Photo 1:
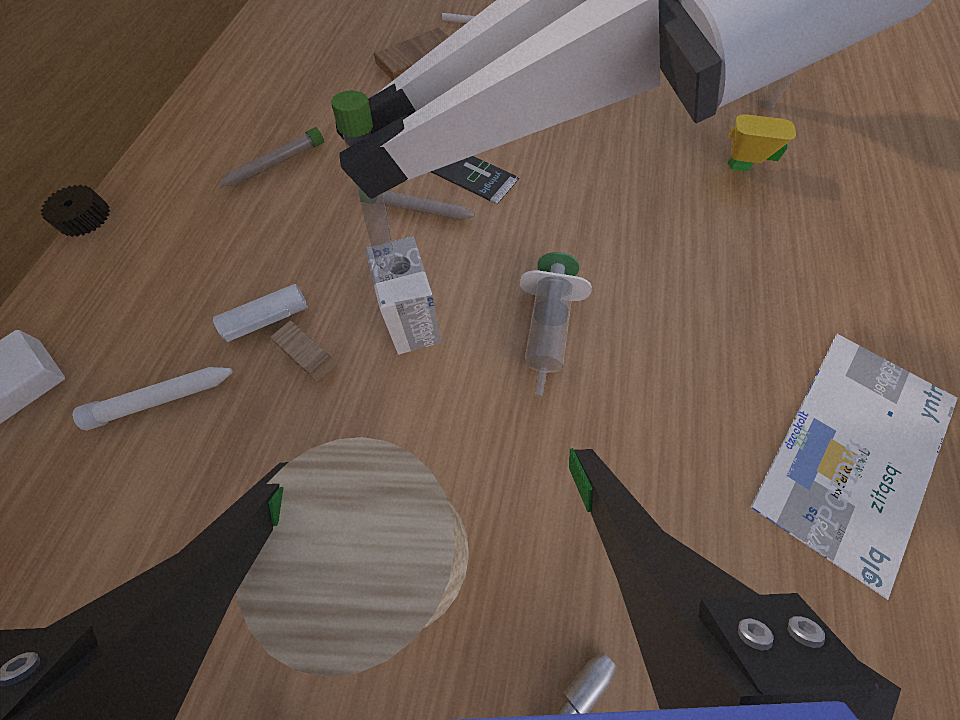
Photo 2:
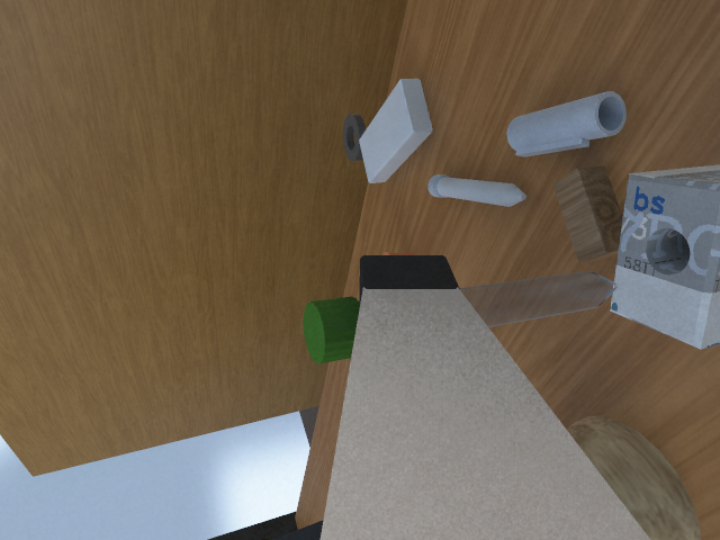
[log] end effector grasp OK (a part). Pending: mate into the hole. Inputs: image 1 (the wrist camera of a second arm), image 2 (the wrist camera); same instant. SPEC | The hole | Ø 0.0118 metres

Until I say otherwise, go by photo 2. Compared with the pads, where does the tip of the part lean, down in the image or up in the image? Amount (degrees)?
5° down

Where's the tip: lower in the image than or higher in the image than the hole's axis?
lower

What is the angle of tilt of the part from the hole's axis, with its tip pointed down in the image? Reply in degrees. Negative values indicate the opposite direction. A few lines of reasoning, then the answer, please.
Tip at (612, 286)
50 mm back along its center line: (455, 310)
If it were straight, that would be at (447, 319)
The difference has a component of 7.7 px up in the image
At about 4.54 px/mm, that's 7.7 / 4.54 = 1.7 mm
Its back end leans asin(1.7 / 50) = 2° that way, so its tip points down in the image
So: 2

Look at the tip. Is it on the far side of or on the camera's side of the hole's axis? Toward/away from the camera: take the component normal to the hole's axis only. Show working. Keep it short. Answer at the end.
Photo 2: tip at (612, 286), hole at (667, 251)
Photo 1: tip at (387, 271), hole at (399, 265)
Let g be the gap along the axis, d the offset away from photo 2's camera, and s the offset downward in photo 2
s ≈ 6.1 mm
In photo 2 it looks 13.5 mm out along the axis: 0.61 g + 0.79 d - 0.03 s = 13.5
In photo 1 it looks -1.7 mm out along the axis: 0.62 g - 0.34 d - 0.7 s = -1.7
Solving: g = 9.6 mm, d = 9.9 mm
So: far side

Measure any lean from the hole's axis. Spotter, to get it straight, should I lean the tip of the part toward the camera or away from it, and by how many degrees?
Toward the camera, 5°

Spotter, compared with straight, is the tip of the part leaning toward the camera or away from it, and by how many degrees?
Away from the camera, 5°

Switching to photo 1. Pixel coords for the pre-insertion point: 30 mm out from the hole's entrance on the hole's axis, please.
(387, 224)

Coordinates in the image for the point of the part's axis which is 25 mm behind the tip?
(379, 233)

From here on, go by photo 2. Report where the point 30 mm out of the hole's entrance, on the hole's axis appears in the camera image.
(574, 268)

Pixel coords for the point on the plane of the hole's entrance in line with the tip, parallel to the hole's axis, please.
(639, 280)

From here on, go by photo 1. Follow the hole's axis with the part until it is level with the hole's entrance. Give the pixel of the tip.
(391, 283)

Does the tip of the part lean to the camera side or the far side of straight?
It leans to the camera side, by 4°.

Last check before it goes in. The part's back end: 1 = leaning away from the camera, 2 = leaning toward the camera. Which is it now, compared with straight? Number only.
1

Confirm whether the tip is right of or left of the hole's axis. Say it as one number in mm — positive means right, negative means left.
-6.4
